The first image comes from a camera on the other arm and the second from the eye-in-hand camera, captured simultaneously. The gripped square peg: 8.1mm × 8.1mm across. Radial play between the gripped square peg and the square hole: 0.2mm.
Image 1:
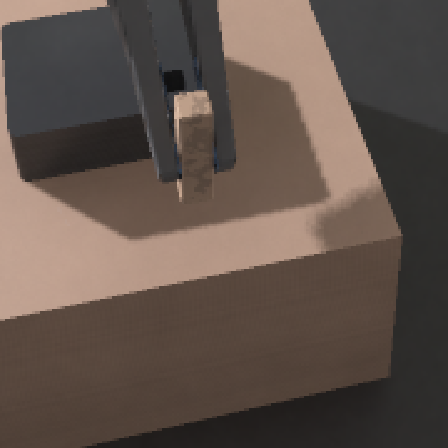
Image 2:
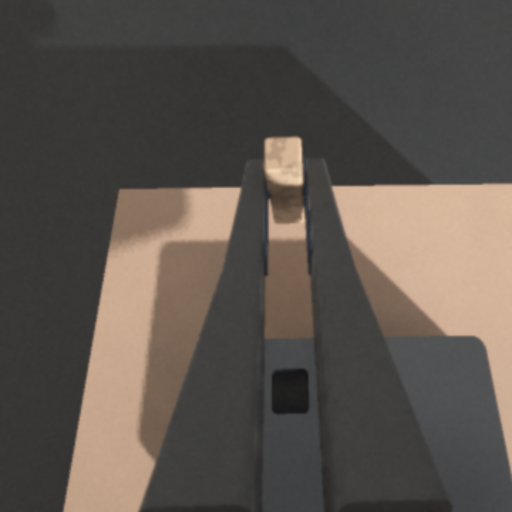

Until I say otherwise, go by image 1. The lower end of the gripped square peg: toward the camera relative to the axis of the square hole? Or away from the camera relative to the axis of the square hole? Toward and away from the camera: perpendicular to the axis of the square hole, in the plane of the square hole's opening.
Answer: Toward
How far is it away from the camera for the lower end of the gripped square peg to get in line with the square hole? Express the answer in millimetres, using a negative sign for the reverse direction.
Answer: 40.4
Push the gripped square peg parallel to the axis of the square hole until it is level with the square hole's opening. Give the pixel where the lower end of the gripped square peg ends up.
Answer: (194, 191)
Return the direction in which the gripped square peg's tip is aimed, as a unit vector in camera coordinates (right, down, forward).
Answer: [-0.02, 0.74, 0.67]
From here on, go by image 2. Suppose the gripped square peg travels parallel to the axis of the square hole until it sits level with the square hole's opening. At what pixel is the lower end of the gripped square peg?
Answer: (288, 209)
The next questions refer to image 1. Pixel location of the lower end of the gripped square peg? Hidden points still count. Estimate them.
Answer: (194, 190)
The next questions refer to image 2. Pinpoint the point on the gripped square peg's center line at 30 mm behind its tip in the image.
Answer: (283, 161)
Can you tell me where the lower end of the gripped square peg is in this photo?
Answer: (288, 209)
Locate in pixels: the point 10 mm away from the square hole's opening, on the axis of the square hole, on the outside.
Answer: (290, 390)
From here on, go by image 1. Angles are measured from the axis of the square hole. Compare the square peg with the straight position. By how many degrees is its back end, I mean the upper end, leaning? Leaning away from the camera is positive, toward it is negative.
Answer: -3°
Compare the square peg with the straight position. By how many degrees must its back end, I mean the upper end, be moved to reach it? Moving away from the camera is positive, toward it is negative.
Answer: +3°
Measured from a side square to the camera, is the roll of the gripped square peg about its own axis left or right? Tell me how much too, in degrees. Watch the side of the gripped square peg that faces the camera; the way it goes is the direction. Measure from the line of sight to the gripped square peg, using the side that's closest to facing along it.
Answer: Unclear from this view: probably between 2 degrees left and 27 degrees right. I'd look again from closer, or from another side.
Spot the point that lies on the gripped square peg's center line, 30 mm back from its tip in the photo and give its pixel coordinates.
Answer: (193, 115)
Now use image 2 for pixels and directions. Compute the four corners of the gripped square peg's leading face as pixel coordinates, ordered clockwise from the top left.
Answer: (275, 196), (301, 195), (302, 222), (275, 222)
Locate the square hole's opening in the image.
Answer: (290, 390)
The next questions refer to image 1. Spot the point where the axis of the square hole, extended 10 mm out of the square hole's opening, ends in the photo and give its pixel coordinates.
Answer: (167, 56)
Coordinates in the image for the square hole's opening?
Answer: (170, 81)
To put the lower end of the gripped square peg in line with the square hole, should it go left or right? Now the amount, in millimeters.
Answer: Left, 3.5 mm
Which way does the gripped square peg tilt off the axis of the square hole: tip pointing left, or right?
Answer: Left
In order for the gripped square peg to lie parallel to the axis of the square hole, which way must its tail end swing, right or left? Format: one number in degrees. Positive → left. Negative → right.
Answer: 3
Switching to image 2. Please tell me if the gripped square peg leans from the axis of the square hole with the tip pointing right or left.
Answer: Right
